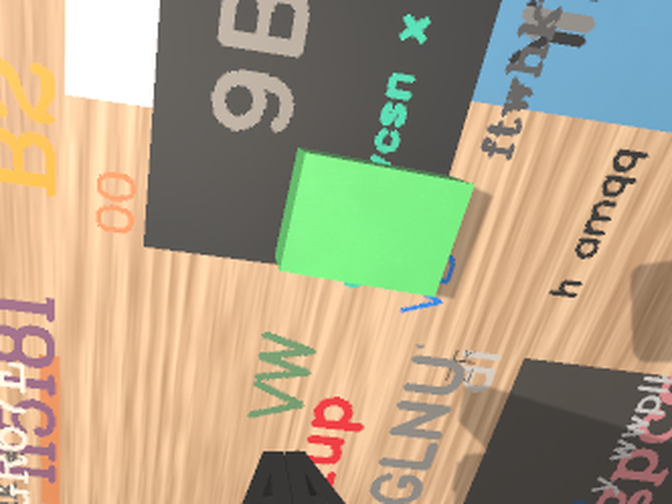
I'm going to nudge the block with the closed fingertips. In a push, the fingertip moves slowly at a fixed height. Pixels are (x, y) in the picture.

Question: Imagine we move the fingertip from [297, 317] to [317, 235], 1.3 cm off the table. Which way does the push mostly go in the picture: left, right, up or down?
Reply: up

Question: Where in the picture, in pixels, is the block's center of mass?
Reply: [366, 223]

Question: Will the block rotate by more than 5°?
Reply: Yes.
